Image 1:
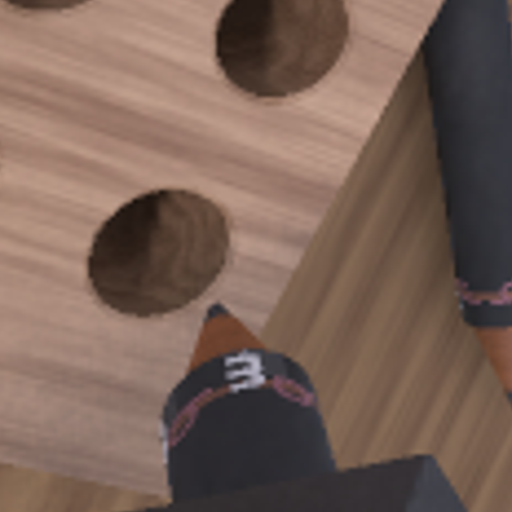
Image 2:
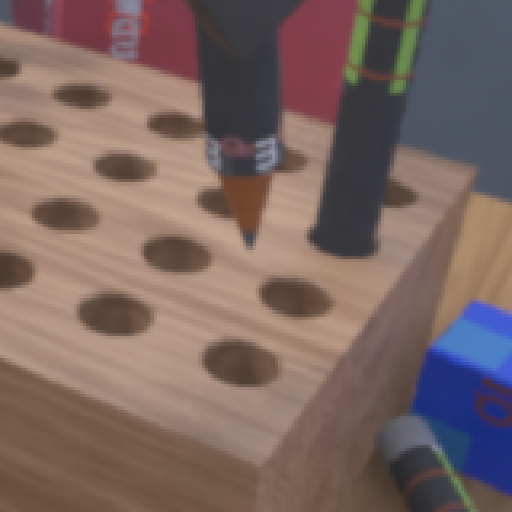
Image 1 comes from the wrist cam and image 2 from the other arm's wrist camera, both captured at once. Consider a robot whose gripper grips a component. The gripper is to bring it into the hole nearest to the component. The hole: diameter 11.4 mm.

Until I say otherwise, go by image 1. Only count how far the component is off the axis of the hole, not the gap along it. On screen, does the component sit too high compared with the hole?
Yes
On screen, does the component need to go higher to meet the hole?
No
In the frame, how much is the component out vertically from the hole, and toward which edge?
3.1 mm, toward the top edge
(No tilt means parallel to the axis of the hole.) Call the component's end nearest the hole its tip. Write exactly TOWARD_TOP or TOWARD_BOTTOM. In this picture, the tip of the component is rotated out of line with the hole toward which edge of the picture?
TOWARD_TOP
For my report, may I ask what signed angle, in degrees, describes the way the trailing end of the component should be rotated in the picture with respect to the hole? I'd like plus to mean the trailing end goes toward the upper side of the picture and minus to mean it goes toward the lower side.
+3°
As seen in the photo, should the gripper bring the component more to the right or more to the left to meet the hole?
It should bring it more to the right.
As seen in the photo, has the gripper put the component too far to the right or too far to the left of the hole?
It has put it too far to the left.
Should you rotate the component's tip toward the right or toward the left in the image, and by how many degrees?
Toward the left, 12°
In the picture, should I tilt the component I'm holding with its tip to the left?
Yes
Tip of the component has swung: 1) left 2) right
2
